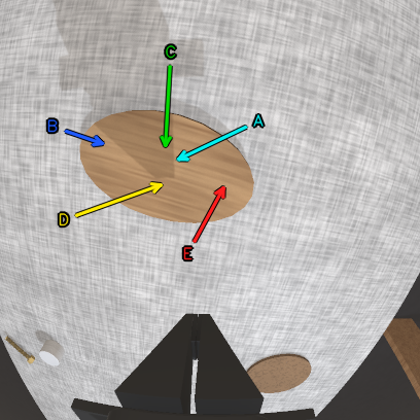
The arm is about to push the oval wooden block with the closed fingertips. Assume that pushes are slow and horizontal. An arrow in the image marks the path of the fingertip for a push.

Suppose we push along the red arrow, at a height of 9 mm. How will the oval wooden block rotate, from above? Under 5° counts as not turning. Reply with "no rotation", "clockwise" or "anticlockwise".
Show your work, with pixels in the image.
The push goes from (194, 241) to (223, 188).
In the image, it goes mostly up.
The center of mass is at (164, 166).
The push's line passes right of the center of mass.
Pushing up, right of the center of mass, turns it counterclockwise.
Answer: anticlockwise
